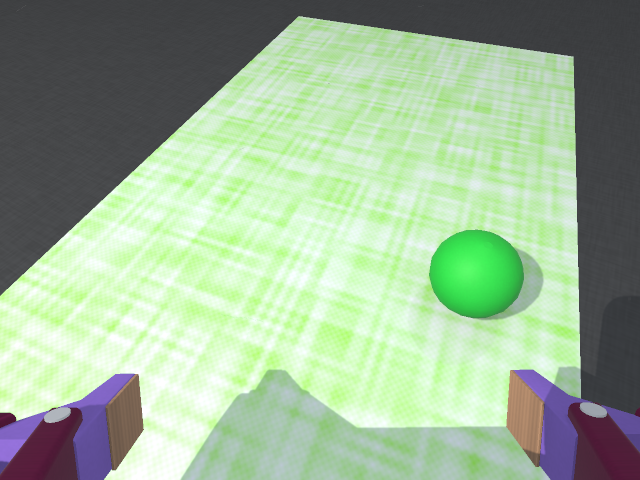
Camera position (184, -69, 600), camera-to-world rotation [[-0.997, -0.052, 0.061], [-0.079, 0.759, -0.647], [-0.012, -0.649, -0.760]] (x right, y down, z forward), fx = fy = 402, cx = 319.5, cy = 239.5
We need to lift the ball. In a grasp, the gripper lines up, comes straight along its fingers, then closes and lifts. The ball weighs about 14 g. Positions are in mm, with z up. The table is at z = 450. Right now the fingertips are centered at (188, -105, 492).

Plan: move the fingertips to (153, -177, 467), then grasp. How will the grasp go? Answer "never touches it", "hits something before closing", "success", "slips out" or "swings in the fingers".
success

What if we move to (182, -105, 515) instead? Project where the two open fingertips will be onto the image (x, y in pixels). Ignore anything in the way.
(131, 369) and (570, 364)

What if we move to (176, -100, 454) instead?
(210, 462) and (507, 460)
